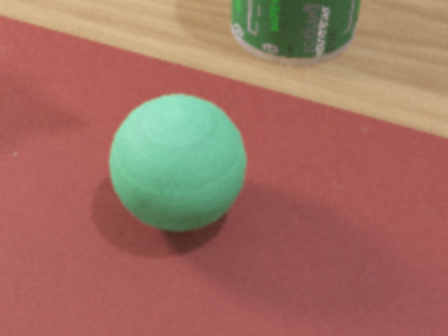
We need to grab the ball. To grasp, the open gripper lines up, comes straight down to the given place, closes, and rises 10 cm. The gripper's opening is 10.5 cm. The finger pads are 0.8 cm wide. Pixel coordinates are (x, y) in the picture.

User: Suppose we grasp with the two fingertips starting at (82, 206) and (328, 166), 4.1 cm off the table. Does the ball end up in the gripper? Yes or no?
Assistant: No
